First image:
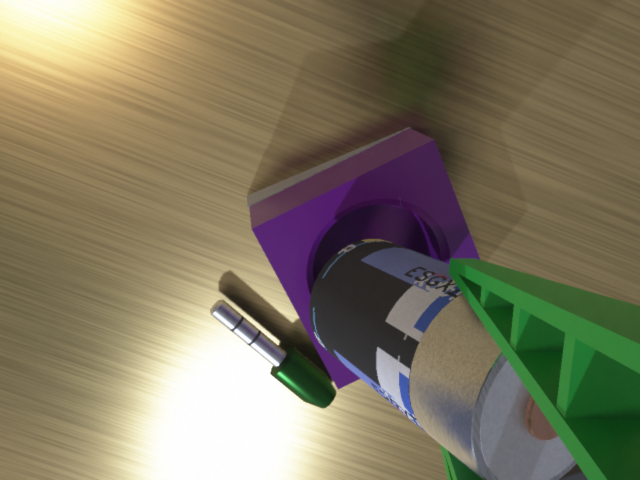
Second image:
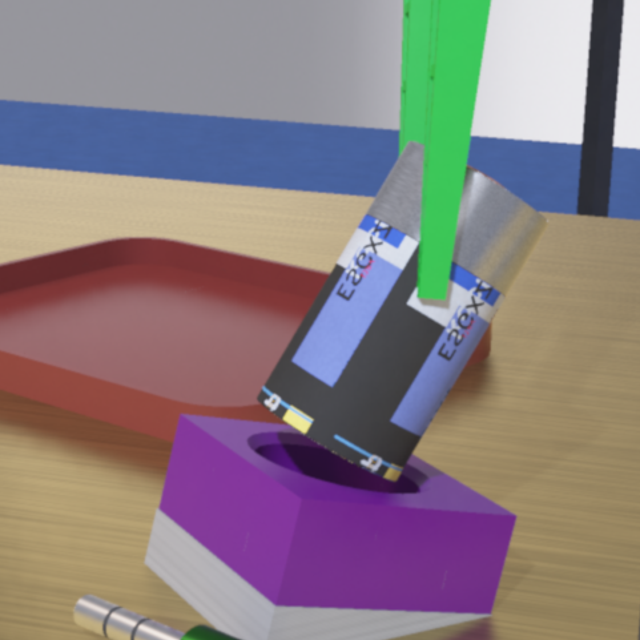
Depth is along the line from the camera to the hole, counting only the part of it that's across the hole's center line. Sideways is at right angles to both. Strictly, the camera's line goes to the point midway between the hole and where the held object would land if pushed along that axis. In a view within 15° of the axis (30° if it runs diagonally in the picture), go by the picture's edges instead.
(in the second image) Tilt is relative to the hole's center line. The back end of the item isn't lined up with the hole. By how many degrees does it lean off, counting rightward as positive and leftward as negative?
+17°
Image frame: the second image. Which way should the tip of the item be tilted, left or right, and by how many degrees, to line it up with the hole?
Right, 17 degrees
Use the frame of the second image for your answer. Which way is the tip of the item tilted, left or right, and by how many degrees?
Left, 17 degrees
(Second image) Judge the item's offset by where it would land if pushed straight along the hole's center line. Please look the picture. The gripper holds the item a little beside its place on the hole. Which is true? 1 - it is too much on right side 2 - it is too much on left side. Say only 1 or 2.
2
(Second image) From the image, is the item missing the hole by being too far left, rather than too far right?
Yes
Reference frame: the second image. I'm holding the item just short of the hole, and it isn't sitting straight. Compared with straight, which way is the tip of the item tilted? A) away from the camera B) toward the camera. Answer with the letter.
B
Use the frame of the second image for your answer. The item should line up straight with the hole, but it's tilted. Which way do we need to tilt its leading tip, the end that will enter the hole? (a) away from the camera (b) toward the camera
a
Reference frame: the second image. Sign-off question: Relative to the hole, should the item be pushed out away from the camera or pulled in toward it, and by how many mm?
Out away from the camera, 7 mm
